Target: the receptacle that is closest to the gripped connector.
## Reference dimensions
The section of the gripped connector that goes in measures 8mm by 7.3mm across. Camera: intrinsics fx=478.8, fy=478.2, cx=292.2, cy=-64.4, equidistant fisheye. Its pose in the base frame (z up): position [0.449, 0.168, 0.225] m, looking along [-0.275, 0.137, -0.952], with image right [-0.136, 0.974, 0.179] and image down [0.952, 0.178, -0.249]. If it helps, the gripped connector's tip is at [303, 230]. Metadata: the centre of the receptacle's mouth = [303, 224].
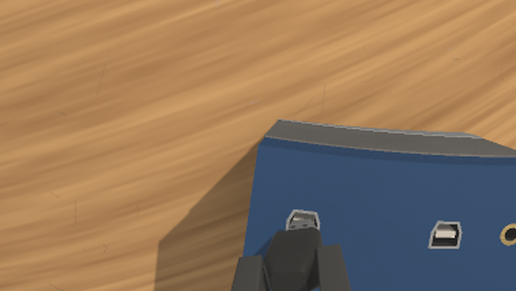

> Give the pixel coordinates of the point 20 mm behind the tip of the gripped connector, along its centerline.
[296, 258]
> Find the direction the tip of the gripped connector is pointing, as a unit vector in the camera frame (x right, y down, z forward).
[0.11, 0.21, 0.97]
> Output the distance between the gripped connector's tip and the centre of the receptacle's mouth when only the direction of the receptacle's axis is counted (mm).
5.0
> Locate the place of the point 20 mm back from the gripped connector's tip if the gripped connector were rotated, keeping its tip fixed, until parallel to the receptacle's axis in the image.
[300, 253]
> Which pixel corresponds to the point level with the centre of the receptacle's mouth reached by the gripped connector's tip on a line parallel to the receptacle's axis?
[303, 225]
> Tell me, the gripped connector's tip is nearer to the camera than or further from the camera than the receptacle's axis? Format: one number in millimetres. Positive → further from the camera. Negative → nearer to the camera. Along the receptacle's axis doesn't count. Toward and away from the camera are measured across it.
0.1
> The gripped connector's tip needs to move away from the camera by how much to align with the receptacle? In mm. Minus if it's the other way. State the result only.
-0.1
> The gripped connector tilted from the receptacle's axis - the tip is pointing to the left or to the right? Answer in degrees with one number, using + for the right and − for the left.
3
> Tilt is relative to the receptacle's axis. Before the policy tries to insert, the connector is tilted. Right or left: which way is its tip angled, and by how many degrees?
Right, 3 degrees
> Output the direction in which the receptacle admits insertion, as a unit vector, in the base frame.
[0.00, 0.23, -0.97]
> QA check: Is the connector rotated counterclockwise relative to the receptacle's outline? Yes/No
Yes
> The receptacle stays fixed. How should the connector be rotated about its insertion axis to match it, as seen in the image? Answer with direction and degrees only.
clockwise 18 degrees
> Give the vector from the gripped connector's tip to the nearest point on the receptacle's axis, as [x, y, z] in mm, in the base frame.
[-0.1, -0.2, 0.0]
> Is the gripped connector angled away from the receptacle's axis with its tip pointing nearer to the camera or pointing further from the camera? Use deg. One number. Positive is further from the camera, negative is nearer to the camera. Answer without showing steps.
-4
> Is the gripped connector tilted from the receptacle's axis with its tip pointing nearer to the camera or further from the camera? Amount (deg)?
4° nearer
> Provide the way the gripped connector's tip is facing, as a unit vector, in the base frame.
[-0.08, 0.28, -0.96]
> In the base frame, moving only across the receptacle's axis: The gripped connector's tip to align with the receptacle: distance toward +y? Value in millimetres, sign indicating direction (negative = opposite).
-0.2
